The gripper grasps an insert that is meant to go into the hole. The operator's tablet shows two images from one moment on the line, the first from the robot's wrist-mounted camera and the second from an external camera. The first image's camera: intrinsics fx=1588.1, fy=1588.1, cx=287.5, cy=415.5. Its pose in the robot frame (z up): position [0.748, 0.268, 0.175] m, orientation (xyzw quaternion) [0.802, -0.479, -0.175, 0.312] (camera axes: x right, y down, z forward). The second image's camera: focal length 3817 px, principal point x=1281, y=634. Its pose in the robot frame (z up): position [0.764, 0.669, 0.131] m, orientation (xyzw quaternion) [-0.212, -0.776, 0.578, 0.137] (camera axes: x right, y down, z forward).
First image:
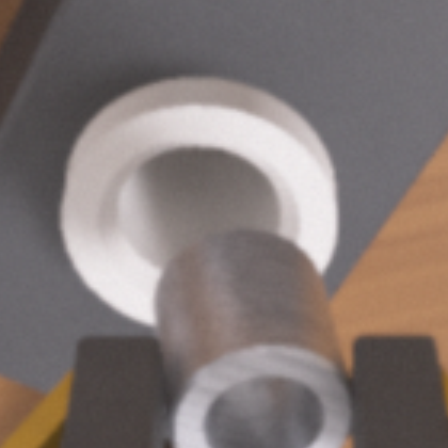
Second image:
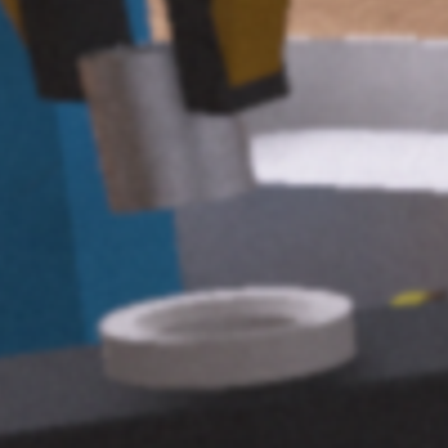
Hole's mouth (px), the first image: x=199, y=225
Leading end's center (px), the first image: x=238, y=300
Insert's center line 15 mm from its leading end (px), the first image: x=259, y=401
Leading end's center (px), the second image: x=185, y=199
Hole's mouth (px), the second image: x=226, y=314
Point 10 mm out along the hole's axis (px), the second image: x=216, y=229
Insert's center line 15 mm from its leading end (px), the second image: x=157, y=70
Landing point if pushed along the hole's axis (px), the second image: x=198, y=312
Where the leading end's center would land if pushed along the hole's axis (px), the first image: x=239, y=221
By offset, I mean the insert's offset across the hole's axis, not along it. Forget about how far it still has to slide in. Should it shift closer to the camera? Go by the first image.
No
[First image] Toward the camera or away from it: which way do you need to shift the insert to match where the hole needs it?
Away
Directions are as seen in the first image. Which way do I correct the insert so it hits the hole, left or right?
left
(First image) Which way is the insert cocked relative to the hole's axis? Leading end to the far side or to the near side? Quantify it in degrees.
Far side, 1 degree
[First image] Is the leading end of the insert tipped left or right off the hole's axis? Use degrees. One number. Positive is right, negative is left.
-7
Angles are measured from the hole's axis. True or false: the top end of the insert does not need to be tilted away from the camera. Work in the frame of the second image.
True
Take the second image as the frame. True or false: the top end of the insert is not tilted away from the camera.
False
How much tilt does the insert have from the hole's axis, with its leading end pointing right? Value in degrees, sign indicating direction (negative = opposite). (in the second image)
5
